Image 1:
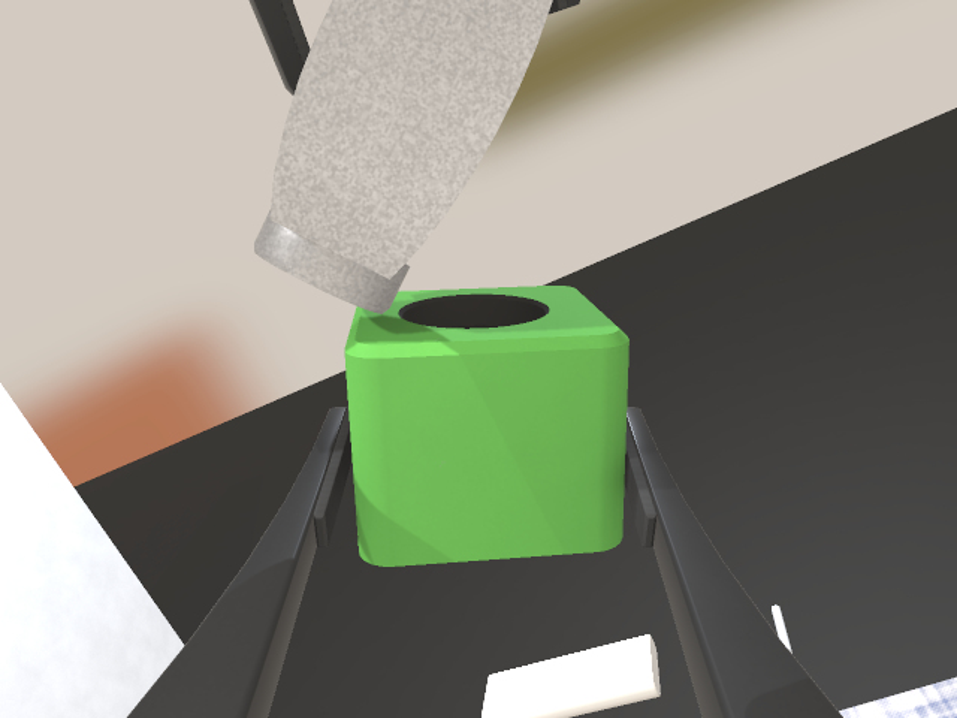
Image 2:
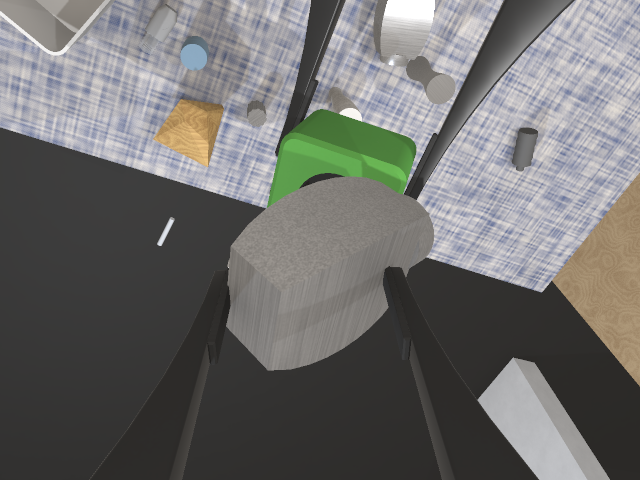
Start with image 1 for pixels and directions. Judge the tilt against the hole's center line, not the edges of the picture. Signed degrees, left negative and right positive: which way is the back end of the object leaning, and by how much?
+29°
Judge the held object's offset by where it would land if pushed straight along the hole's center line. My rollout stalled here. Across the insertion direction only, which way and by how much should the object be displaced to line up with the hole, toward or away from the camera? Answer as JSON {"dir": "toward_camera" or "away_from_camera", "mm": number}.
{"dir": "away_from_camera", "mm": 6.1}
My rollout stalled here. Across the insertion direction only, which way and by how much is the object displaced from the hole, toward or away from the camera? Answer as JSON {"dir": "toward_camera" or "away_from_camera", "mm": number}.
{"dir": "toward_camera", "mm": 6.1}
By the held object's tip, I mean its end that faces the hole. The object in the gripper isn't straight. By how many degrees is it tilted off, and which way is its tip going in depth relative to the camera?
8°, tip toward the camera
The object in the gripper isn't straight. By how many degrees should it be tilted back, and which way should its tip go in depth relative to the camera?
8°, tip away from the camera
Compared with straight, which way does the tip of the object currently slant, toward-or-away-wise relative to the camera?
Toward the camera
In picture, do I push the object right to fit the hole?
Yes
